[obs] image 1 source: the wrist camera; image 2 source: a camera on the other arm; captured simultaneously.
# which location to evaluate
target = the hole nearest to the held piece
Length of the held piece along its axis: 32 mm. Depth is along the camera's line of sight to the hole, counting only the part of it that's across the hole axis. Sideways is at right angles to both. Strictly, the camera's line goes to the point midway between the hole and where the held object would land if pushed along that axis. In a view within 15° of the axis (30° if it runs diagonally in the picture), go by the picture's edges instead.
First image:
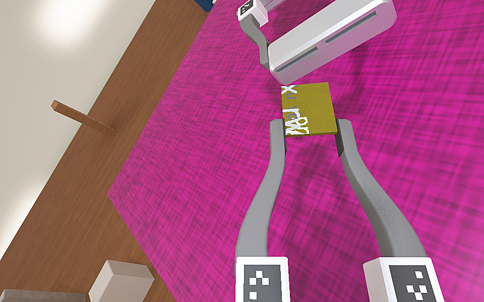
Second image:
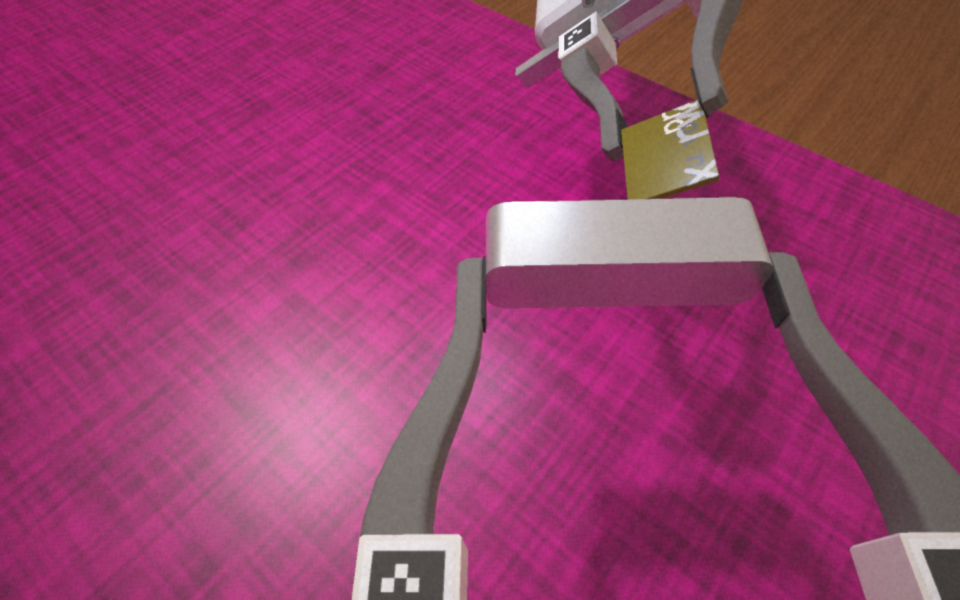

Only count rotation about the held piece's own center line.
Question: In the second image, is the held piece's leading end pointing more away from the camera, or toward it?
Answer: Toward
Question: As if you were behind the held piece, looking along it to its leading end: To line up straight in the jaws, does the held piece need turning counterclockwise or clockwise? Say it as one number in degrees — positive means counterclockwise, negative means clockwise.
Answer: -8
